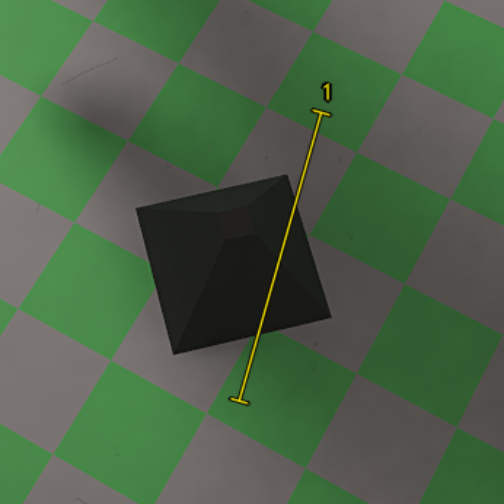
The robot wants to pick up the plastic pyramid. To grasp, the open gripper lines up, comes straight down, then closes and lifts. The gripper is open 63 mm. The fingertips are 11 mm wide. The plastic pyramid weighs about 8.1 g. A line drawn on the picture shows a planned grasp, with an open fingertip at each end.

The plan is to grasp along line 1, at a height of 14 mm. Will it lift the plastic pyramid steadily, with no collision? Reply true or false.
false
